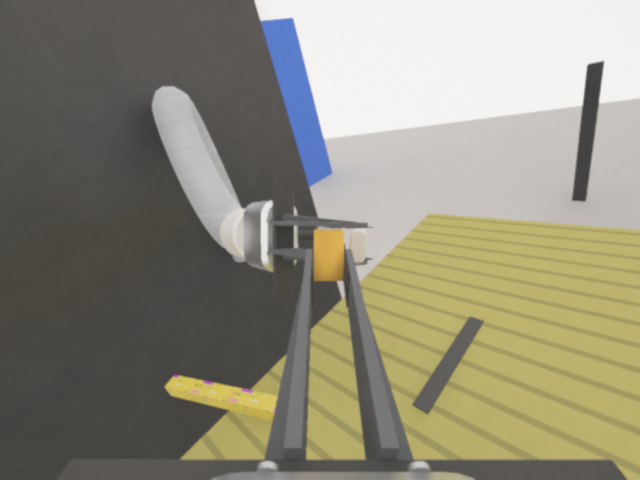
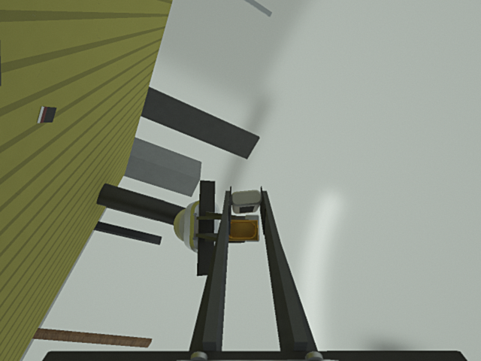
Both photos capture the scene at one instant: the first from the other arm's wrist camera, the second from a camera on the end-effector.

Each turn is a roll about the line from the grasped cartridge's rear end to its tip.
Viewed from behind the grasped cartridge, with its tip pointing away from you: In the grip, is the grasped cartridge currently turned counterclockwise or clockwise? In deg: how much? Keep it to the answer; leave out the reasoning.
6° counterclockwise
